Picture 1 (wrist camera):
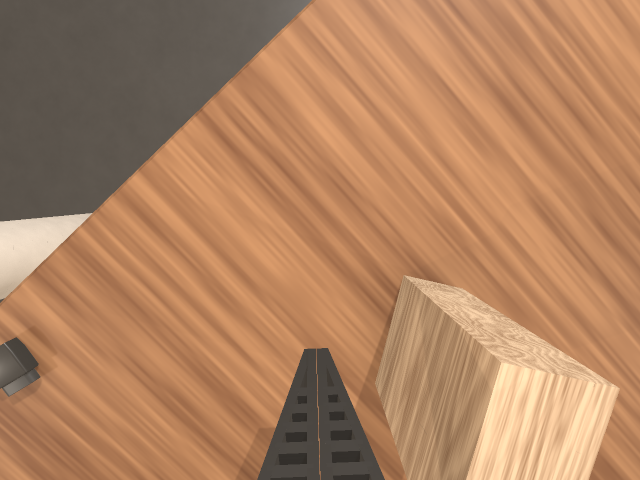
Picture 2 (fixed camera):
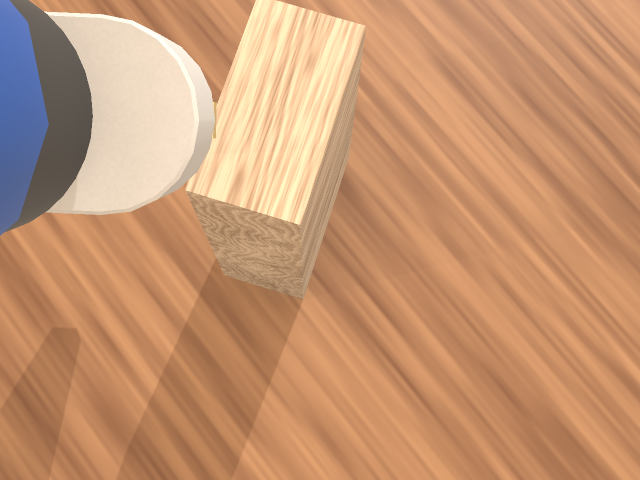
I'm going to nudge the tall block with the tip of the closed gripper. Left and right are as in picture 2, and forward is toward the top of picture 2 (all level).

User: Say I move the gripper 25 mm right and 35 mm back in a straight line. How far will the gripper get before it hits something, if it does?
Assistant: About 25 mm
